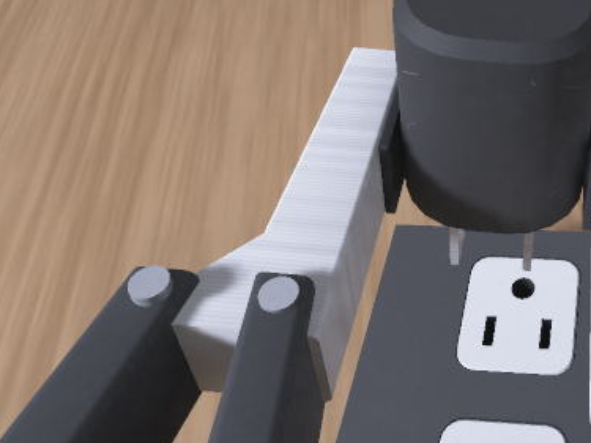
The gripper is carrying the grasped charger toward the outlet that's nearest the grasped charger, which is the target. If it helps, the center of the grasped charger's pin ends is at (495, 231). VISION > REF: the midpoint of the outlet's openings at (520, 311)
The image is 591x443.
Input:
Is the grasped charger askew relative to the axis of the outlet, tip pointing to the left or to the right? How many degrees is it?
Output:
8 deg left
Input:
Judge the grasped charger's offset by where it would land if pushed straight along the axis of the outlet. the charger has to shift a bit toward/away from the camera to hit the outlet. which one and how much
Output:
away, 7.3 mm
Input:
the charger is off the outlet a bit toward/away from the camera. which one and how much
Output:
toward, 7.3 mm
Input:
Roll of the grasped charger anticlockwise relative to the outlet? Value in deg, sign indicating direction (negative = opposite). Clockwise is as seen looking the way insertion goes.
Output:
2
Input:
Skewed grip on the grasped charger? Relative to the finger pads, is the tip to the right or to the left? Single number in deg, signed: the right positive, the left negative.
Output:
0
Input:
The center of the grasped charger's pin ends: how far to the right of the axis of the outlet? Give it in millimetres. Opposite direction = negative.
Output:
-2.0
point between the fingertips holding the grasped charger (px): (503, 94)
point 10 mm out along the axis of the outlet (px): (516, 288)
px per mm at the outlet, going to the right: 4.4
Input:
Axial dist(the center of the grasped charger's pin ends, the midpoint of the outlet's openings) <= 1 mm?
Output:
no
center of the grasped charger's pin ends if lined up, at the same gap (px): (500, 198)
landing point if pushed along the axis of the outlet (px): (516, 342)
